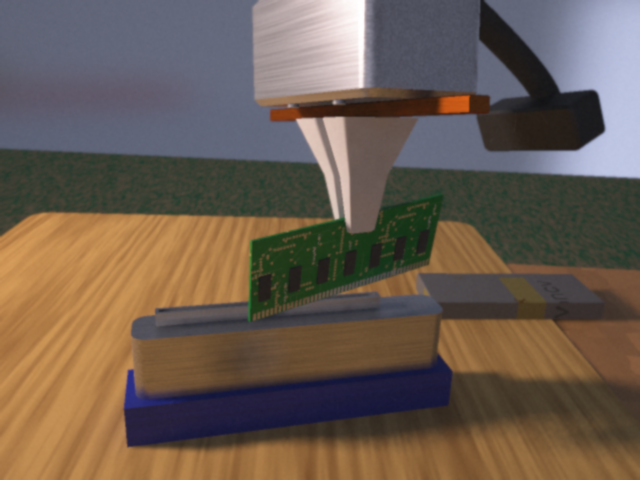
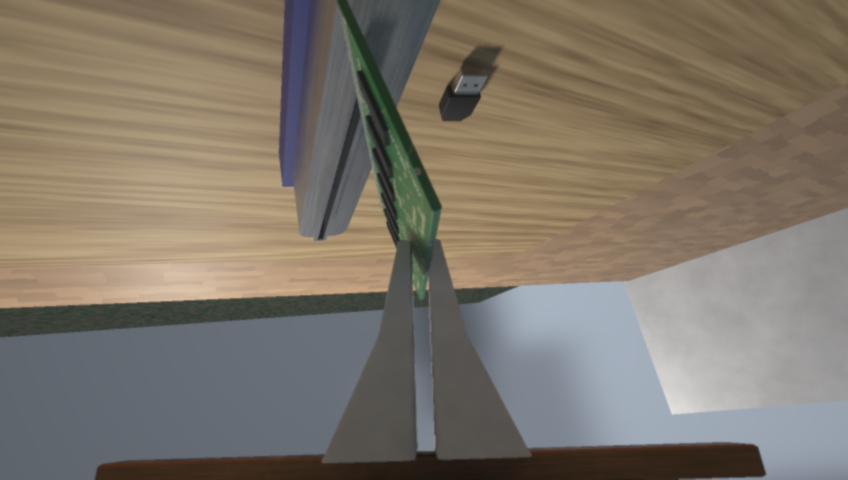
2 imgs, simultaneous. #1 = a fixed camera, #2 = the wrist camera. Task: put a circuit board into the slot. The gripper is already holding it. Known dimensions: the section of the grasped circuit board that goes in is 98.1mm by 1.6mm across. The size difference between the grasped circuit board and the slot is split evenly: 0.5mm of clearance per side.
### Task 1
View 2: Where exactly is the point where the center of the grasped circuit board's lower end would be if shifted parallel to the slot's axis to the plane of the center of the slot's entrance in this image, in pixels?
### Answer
(366, 127)

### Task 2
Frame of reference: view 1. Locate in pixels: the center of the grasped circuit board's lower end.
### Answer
(346, 290)

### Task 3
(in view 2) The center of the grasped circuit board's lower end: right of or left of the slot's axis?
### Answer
Right

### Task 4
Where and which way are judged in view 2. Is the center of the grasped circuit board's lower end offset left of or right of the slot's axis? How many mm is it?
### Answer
12.3 mm right

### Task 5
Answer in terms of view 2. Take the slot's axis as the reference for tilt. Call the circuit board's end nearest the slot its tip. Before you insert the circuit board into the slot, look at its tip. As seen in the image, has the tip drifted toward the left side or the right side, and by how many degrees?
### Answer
The left side, 12 degrees

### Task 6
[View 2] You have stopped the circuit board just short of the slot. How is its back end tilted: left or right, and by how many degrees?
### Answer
Right, 12°

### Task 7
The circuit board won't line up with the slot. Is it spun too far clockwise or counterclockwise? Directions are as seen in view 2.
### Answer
It's spun 19° too far counterclockwise.

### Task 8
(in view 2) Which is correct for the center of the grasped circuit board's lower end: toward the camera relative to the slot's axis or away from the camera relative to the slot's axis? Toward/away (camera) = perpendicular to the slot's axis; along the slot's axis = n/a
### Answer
Toward

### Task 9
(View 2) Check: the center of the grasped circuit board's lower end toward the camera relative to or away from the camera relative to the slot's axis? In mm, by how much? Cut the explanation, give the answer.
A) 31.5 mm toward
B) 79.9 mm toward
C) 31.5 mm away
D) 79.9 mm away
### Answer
A

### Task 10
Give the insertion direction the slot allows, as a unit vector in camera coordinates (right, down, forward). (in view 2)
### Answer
[-0.20, -0.93, 0.32]

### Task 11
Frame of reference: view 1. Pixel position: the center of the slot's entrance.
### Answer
(272, 302)

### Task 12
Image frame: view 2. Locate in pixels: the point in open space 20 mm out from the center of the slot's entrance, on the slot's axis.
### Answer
(344, 239)

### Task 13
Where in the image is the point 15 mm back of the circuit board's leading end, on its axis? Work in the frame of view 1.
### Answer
(349, 263)

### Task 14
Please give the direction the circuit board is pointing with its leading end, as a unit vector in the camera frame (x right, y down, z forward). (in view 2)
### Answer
[-0.39, -0.89, 0.24]

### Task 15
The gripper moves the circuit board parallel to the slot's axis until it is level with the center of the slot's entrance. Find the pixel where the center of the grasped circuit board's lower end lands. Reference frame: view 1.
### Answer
(345, 300)

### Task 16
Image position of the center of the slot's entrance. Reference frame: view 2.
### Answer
(335, 185)

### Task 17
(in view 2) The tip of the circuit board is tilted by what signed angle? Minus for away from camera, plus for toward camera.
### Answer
+3°

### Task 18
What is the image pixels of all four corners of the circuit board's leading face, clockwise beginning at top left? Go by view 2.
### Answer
(338, 11), (347, 8), (383, 201), (379, 202)

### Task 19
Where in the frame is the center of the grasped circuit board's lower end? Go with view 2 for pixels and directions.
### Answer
(369, 142)

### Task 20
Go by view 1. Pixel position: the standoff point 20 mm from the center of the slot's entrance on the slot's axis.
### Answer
(272, 261)

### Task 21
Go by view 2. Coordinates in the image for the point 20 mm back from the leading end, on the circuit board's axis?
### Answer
(397, 206)
